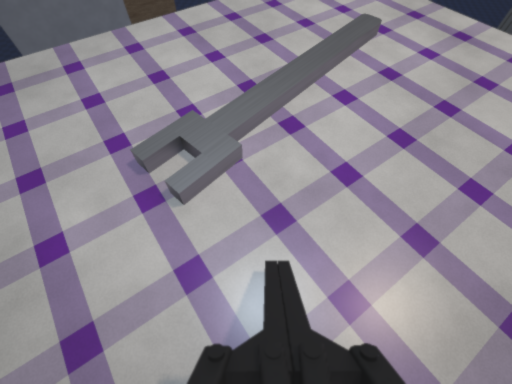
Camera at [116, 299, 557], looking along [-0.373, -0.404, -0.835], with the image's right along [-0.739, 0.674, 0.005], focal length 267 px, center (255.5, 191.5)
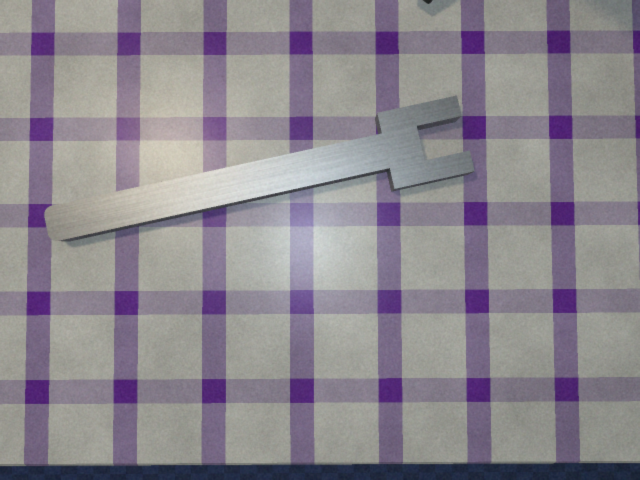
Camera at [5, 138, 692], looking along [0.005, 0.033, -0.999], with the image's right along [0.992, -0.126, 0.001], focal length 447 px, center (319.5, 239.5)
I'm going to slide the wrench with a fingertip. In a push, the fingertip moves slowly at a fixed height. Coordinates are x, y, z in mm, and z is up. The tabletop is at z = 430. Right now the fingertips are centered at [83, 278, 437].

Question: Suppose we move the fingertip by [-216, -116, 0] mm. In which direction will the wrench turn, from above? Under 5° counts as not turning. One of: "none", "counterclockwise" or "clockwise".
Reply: counterclockwise

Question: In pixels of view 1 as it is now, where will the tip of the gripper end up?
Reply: [353, 21]

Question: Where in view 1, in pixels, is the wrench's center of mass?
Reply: [281, 87]

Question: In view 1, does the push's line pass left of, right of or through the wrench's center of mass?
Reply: Right of it

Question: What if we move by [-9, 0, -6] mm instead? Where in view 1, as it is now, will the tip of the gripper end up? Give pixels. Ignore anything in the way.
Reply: [289, 261]

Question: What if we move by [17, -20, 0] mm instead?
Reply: [220, 261]
